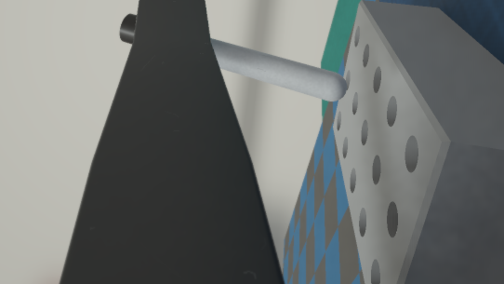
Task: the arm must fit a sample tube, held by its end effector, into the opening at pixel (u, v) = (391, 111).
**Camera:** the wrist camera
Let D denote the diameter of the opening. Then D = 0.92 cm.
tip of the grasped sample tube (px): (346,90)
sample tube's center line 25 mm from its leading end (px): (258,65)
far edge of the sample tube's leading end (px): (346,91)
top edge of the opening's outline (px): (393,95)
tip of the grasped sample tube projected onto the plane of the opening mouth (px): (410,100)
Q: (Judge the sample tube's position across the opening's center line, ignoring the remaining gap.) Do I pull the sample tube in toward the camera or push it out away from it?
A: Push it out away from the camera, 15 mm.
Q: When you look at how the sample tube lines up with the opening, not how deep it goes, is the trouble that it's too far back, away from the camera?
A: No
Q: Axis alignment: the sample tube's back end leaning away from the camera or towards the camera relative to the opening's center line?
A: away
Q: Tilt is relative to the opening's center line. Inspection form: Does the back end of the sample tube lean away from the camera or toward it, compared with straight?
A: The back end leans 11° away from the camera.
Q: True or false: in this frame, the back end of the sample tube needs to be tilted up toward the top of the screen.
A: False
